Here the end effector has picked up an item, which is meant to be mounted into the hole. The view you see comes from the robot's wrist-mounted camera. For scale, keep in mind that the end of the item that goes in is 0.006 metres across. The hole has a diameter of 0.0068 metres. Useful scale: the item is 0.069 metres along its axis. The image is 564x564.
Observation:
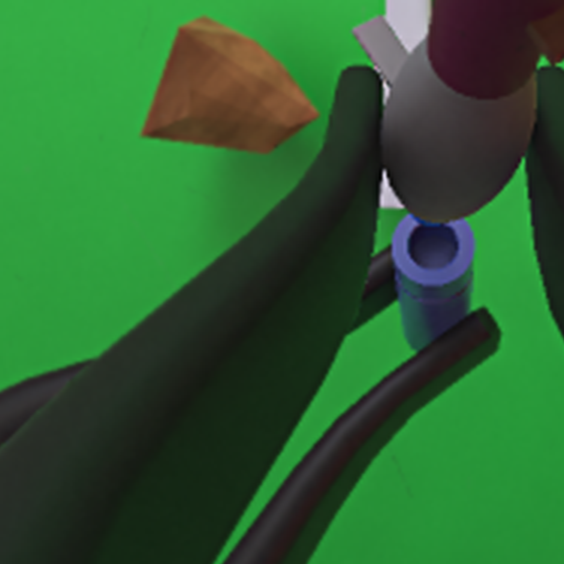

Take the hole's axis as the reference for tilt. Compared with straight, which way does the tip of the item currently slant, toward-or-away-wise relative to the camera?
Away from the camera

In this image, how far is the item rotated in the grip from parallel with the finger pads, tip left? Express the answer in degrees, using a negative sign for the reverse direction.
7

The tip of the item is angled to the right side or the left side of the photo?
It is angled to the left side.

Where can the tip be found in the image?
(429, 203)

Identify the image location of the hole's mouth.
(433, 244)

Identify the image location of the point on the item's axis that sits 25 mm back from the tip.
(455, 129)

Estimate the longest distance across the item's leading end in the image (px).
48

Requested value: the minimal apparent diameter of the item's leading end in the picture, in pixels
45

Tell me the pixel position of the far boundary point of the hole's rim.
(432, 221)

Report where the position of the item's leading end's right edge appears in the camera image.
(453, 203)

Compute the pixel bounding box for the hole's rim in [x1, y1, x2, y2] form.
[408, 221, 458, 268]

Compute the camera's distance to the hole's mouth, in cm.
15.3 cm

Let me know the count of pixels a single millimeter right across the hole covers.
7.3

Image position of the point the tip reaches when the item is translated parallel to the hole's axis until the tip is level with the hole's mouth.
(431, 245)

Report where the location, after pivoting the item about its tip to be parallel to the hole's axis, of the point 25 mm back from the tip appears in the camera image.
(425, 111)

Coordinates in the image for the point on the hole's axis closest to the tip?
(431, 202)

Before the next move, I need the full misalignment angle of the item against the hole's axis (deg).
8
